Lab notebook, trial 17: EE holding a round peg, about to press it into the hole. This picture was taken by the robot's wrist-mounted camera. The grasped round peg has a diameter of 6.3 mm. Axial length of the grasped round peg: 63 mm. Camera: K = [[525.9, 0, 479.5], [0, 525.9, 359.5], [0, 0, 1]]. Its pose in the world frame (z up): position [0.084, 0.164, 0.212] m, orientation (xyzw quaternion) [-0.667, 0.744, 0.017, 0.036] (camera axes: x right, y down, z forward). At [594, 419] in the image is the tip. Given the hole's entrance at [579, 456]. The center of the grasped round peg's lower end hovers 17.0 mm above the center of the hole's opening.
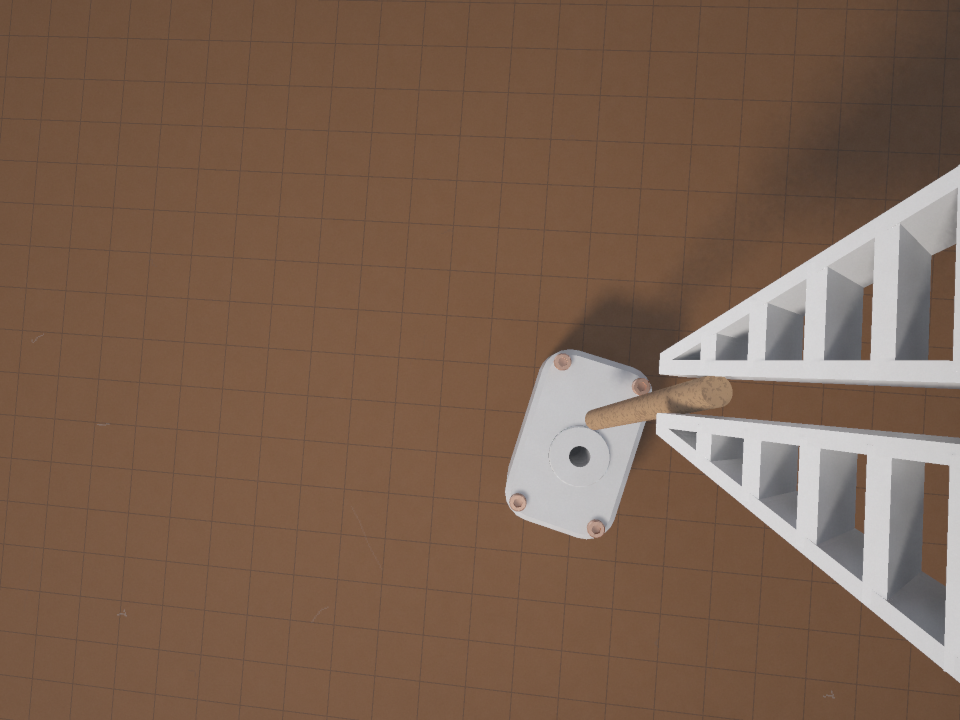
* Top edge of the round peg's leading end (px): [594, 409]
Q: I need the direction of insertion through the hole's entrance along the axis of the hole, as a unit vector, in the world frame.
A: [0.00, 0.00, -1.00]
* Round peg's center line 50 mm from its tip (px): [679, 399]
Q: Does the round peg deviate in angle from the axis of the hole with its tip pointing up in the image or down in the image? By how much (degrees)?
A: Down, 10 degrees
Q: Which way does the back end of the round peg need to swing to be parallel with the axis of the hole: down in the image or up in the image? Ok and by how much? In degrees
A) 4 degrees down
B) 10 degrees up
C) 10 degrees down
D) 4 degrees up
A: C
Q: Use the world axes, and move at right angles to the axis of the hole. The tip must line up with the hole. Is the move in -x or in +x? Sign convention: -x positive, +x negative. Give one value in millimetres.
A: +13.4
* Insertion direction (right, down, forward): [0.08, 0.02, 1.00]
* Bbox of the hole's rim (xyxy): [569, 446, 590, 467]
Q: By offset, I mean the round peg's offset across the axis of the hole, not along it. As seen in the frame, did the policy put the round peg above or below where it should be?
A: Above
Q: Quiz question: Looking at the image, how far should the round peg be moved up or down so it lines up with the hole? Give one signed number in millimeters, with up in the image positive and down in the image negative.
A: -13.8 mm
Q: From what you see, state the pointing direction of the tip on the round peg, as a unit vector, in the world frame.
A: [-0.15, 0.23, -0.96]
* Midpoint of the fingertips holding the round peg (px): [673, 394]
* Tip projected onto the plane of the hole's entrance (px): [587, 415]
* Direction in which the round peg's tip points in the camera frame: [-0.14, 0.19, 0.97]
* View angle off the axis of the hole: 11 degrees
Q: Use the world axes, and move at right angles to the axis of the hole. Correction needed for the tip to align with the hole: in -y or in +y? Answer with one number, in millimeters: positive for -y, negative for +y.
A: -4.2
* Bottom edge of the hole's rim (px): [579, 467]
